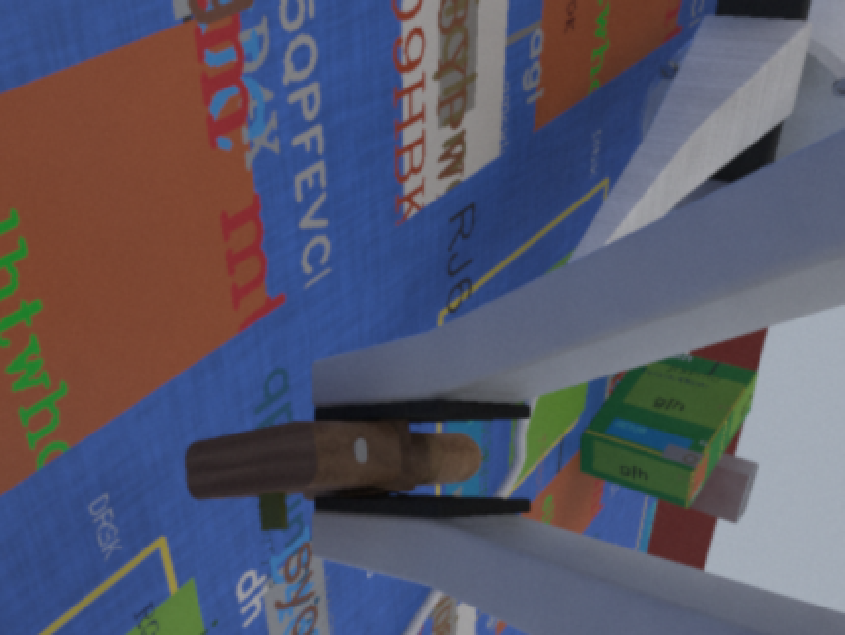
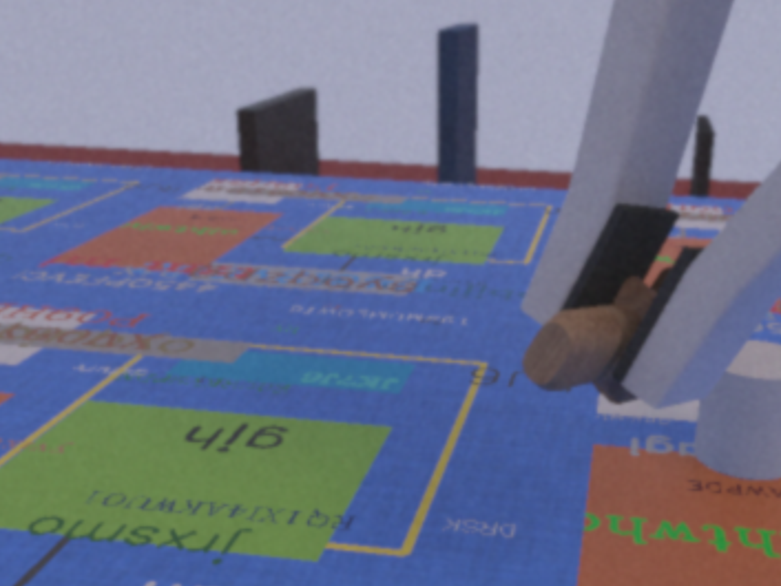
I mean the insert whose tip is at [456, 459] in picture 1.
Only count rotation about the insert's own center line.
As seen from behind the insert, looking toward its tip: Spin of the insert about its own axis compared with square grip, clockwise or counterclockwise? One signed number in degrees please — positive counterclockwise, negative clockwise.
6

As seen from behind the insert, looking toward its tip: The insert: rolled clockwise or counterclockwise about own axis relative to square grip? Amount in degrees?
6 deg counterclockwise

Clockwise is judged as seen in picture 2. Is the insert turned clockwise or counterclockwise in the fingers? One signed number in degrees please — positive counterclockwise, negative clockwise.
-6

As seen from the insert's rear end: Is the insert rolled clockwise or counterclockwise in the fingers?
counterclockwise
